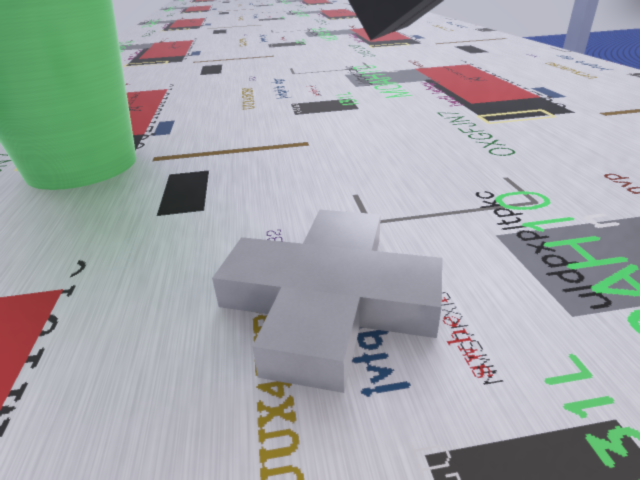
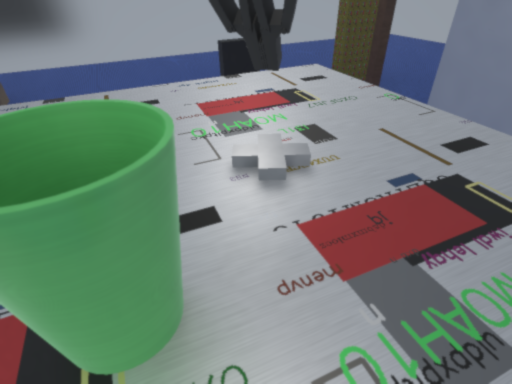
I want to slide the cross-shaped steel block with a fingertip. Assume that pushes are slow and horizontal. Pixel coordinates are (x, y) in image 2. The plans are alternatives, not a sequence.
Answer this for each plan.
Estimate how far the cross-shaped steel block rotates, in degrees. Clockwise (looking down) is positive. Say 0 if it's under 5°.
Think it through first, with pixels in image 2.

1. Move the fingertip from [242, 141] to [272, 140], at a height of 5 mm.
Center of mass: [270, 154]
Looking along the push, its line passes 37 mm left of the center of mass.
Pushing on the left turns it clockwise.
Answer: 30

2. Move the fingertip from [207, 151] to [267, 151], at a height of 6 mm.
Center of mass: [270, 154]
Looking along the push, its line passes 8 mm left of the center of mass.
Pushing on the left turns it clockwise.
Answer: 17
